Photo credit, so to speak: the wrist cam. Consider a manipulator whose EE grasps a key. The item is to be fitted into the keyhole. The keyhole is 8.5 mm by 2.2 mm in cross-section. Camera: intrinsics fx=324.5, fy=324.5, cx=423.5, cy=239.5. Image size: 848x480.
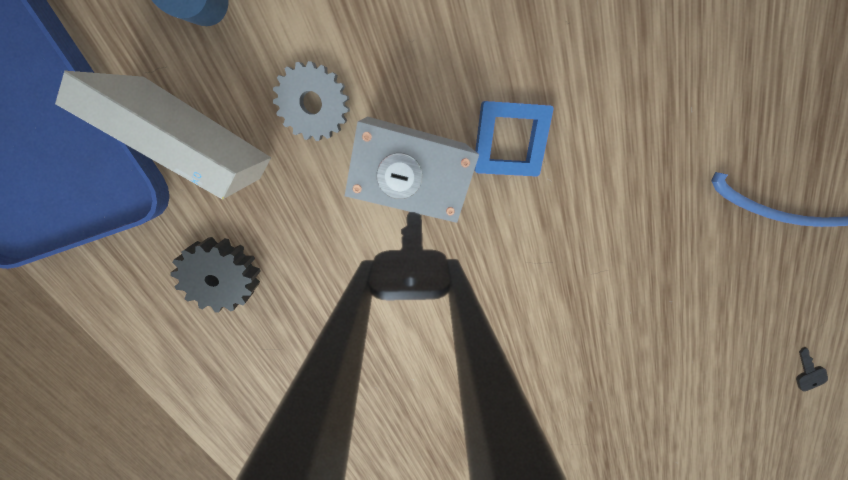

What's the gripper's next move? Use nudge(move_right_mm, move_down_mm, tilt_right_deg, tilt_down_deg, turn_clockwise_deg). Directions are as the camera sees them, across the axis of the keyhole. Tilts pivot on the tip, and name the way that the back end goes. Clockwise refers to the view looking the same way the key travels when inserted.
nudge(-5.5, -9.9, 2, -4, 15)
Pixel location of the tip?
(411, 214)
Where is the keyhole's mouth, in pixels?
(399, 177)
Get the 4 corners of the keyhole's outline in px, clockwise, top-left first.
(391, 172), (408, 177), (407, 181), (390, 177)
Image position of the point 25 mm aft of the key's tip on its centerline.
(411, 241)
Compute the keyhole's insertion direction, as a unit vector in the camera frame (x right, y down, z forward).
[-0.05, -0.40, 0.91]
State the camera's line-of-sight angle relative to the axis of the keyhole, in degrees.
13
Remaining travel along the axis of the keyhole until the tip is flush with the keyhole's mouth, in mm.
Hard to tell from nearly end-on: about 21 to 38 mm. A side view would settle it.
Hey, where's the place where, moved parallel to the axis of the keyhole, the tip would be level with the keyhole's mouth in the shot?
(411, 196)
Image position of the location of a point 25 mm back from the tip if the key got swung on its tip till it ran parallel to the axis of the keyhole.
(412, 237)
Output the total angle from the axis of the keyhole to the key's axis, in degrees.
4
